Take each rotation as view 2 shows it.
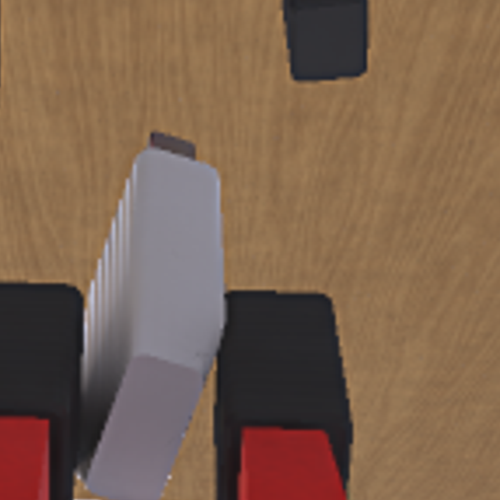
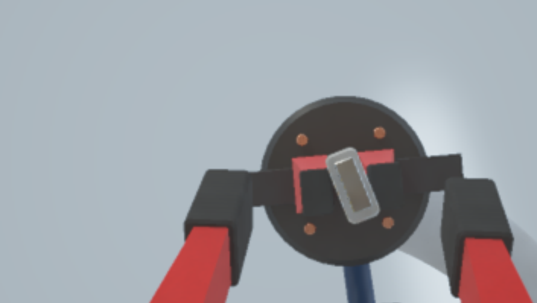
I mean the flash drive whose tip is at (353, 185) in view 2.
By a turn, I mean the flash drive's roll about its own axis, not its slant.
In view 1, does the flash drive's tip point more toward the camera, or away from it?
away

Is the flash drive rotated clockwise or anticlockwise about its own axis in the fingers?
anticlockwise
